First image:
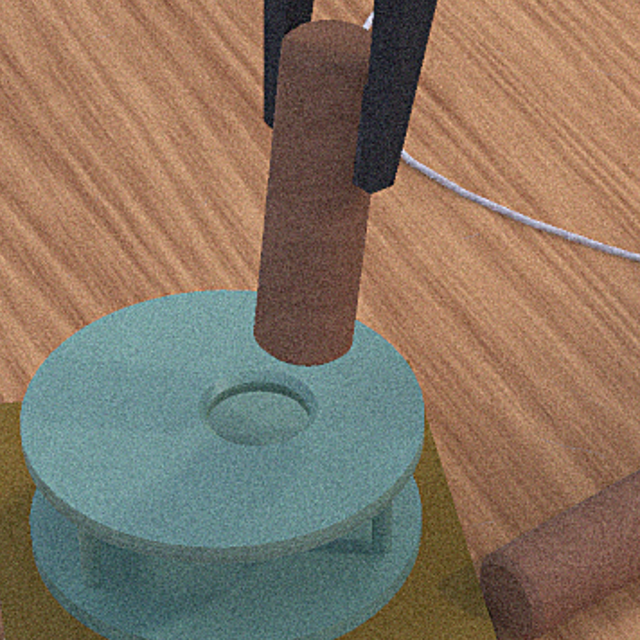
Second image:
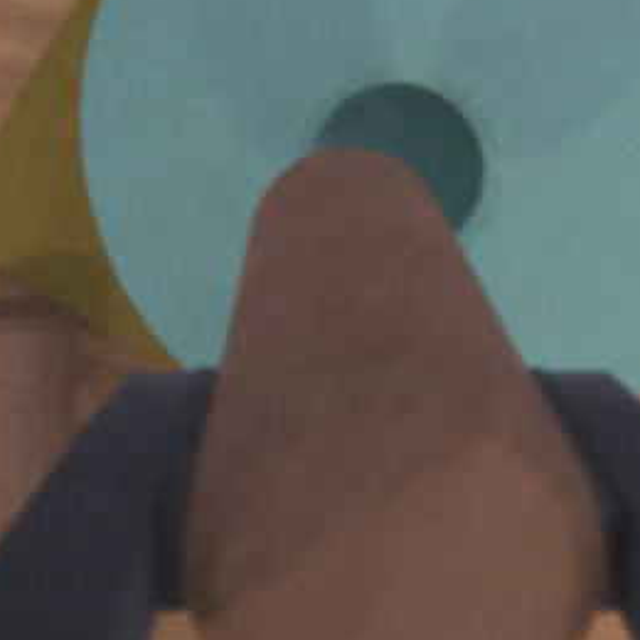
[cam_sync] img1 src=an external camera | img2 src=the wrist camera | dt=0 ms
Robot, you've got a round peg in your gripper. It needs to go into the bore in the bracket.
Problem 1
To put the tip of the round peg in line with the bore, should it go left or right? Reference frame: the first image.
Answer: left
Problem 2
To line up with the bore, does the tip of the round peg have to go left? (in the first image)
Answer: yes
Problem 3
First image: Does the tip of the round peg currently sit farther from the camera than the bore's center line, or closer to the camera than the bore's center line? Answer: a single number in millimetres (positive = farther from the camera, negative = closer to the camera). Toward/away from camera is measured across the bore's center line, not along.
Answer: -2
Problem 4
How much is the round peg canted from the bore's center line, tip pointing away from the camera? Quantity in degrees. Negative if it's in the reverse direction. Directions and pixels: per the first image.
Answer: -3
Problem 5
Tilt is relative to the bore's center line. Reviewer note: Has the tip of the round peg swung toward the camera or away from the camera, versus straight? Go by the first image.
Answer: The tip has swung 3° toward the camera.
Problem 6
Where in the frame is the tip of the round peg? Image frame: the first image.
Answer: x=302, y=342
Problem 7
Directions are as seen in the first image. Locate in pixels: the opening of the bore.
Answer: x=258, y=407
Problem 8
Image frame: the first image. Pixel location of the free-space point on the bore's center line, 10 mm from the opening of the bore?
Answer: x=257, y=375
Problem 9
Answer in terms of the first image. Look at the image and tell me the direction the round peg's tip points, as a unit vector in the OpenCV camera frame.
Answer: [-0.12, 0.79, 0.60]
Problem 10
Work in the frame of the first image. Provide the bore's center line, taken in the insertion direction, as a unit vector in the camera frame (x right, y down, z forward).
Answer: [-0.02, 0.76, 0.65]
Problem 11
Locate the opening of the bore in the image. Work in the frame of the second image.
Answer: x=399, y=171
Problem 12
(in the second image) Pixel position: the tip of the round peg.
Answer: x=346, y=240
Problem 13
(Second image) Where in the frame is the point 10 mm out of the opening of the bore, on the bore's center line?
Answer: x=406, y=176
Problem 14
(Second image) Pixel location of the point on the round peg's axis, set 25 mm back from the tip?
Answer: x=355, y=298
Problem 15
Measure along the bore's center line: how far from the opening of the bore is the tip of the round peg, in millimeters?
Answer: 21 mm
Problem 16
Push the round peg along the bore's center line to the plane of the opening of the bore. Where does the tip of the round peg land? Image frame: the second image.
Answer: x=339, y=222
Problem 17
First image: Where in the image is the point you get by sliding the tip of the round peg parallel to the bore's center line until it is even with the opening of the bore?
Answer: x=303, y=411
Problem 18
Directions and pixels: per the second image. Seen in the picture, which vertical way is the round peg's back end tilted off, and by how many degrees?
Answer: Down, 6°
